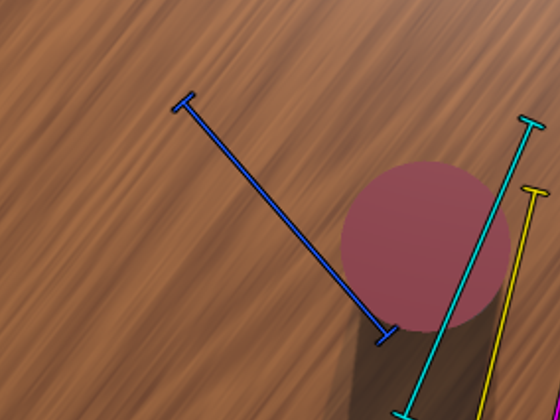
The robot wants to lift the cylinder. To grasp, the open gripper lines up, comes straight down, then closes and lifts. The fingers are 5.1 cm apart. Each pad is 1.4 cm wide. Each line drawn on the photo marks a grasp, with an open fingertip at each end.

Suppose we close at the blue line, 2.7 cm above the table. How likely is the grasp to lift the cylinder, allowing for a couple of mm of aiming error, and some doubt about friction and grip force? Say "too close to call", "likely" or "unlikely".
unlikely
